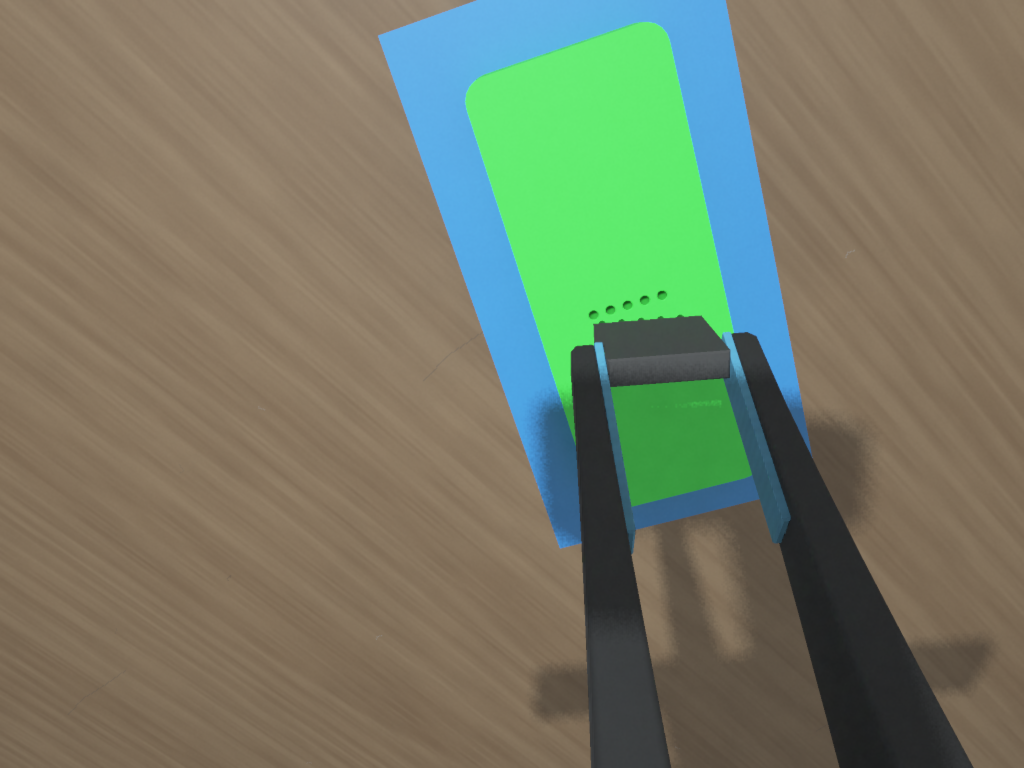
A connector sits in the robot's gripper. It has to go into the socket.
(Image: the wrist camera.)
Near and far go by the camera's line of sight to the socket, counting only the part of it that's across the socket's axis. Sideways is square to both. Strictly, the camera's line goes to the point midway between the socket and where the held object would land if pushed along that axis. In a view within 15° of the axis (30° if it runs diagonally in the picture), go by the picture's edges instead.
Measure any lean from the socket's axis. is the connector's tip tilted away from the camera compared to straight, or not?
yes
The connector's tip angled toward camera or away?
away
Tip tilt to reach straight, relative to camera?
2.2° toward the camera.
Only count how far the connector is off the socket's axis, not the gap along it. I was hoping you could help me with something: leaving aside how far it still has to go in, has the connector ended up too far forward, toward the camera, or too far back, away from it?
forward
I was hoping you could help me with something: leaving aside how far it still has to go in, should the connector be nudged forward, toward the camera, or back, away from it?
back
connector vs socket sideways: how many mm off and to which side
1 mm, right
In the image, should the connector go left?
Yes
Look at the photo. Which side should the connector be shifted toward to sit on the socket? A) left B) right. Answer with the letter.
A
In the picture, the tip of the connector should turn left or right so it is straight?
right
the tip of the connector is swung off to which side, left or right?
left
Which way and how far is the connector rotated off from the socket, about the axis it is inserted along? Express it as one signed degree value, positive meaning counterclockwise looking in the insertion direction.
-13.2°
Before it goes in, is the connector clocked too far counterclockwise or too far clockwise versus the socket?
clockwise
